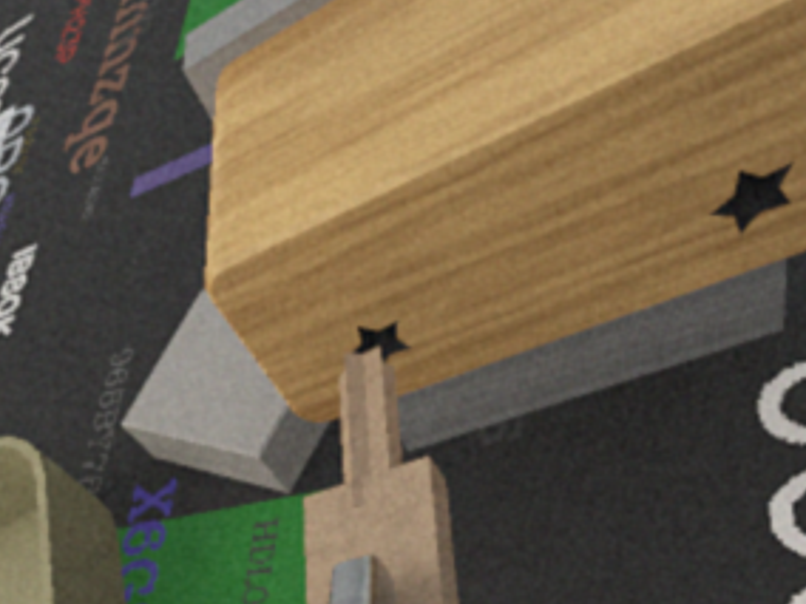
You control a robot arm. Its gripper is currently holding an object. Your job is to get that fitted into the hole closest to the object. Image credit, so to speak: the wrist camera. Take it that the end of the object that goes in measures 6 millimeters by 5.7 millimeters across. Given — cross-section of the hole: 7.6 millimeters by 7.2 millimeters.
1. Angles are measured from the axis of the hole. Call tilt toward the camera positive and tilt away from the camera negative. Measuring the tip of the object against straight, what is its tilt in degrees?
+5°

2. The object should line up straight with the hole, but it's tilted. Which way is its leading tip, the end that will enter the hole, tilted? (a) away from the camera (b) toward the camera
b

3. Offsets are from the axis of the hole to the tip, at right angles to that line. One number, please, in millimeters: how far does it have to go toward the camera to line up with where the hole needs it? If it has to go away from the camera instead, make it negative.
-5 mm

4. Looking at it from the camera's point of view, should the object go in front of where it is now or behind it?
behind

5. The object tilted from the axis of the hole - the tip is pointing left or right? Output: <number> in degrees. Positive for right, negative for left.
0
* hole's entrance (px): (379, 344)
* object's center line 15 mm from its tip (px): (373, 484)

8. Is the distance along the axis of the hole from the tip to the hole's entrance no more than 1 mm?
no
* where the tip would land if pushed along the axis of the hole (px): (362, 313)
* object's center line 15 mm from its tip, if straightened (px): (372, 477)
